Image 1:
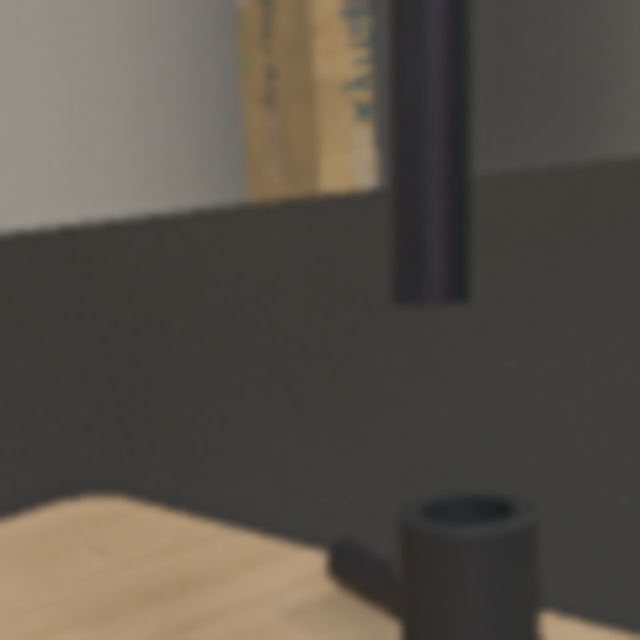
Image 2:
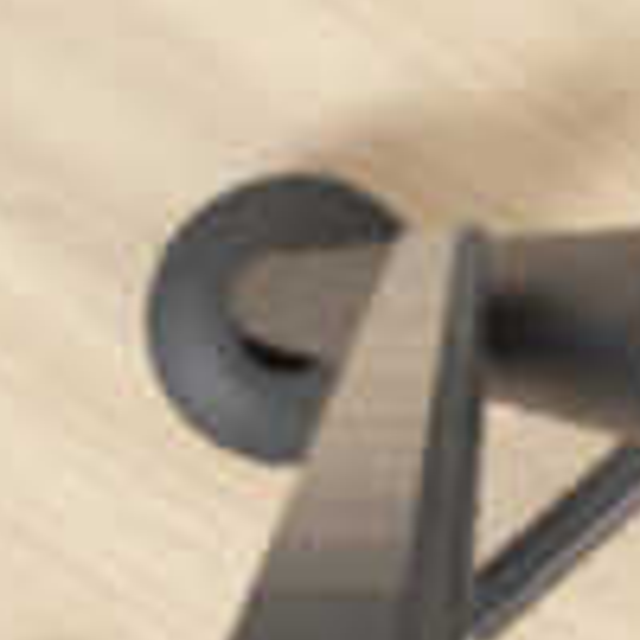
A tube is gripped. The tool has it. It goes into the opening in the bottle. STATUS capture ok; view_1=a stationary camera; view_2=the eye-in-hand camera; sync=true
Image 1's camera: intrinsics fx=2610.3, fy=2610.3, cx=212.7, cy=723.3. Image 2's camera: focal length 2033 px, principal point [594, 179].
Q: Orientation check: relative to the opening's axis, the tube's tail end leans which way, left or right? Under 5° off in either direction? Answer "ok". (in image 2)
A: Right
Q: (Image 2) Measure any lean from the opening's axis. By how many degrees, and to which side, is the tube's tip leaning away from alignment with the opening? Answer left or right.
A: 9.0 degrees, left
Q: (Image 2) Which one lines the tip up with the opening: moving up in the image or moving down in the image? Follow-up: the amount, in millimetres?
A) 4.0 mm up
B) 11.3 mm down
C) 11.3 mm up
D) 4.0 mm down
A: D
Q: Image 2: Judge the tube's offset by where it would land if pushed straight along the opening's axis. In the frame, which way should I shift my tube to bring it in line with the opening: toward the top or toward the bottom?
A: bottom
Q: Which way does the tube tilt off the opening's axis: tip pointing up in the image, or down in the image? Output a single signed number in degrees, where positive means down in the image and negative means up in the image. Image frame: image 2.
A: 0.1
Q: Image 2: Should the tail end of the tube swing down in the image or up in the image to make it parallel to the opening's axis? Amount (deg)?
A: Down, 0.1°
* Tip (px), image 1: [430, 302]
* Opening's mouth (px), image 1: [467, 510]
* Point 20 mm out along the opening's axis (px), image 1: [462, 359]
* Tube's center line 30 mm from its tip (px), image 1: [429, 58]
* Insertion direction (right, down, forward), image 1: [0.06, 0.93, 0.37]
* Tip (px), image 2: [278, 298]
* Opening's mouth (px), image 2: [286, 327]
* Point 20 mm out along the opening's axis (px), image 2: [281, 332]
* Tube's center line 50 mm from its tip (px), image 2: [349, 305]
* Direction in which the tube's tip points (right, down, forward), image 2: [-0.28, 0.04, 0.96]
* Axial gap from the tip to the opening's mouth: 27.3 mm
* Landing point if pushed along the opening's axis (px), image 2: [286, 295]
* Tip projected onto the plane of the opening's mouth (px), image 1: [436, 509]
